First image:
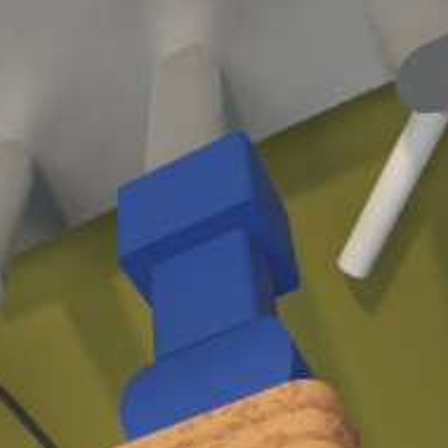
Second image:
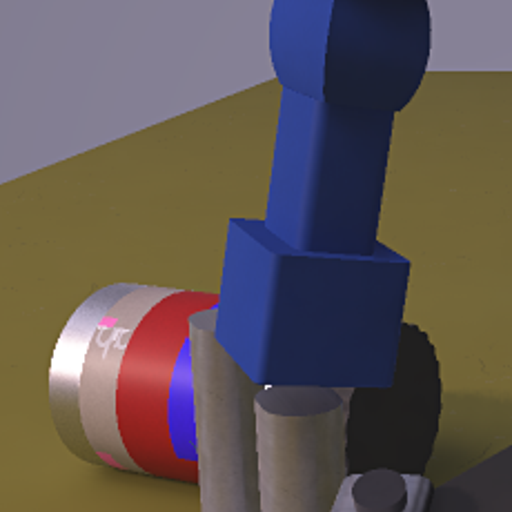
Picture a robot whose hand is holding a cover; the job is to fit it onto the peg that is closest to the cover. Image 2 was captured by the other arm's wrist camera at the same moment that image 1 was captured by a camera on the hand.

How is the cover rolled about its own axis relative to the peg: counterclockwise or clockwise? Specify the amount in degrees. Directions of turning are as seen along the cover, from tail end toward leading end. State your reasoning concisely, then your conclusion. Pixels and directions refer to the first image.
Across its leading end, its midline runs from [143, 231] to [267, 174]
Matched to the peg, that would run from [142, 230] to [268, 175]
So it's rolled about 1° counterclockwise
Answer: Counterclockwise, 1°
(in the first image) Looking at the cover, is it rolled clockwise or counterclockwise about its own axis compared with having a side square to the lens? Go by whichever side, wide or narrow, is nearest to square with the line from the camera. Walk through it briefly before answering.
Across its leading end, its midline runs from [143, 231] to [267, 174]
Square to the camera, that would run from [134, 210] to [273, 195]
So it's rolled about 22° counterclockwise
Answer: Counterclockwise
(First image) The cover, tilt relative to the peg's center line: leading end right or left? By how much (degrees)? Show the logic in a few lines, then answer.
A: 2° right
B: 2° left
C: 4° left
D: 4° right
Leading end at [204, 203]
50 mm back along its center line: [222, 386]
If it were straight, that would be at [205, 348]
The difference has a component of 18.4 px right
At about 6.0 px/mm, that's 18.4 / 6.0 = 3.1 mm
Its tail end leans asin(3.1 / 50) = 4° that way, so its leading end points left
Answer: C
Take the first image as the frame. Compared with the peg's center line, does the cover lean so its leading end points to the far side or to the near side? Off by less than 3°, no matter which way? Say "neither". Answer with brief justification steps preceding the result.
Leading end at [204, 203]
50 mm back along its center line: [222, 386]
If it were straight, that would be at [205, 348]
The difference has a component of 41.0 px to the far side
At about 4.92 px/mm, that's 41.0 / 4.92 = 8.3 mm
Its tail end leans asin(8.3 / 50) = 10° that way, so its leading end points to the near side
Answer: Near side
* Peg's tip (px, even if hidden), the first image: [185, 190]
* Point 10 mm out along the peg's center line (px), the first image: [184, 214]
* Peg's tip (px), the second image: [298, 398]
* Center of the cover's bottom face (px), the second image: [301, 362]
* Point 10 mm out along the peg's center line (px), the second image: [295, 341]
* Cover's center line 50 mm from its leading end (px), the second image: [342, 65]
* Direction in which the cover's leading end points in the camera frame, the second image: [-0.17, 0.97, 0.17]
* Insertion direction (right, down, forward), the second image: [0.00, 0.97, 0.24]
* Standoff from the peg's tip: 5.2 mm
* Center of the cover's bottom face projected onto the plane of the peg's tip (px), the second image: [302, 391]
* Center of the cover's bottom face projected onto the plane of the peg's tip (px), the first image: [203, 191]
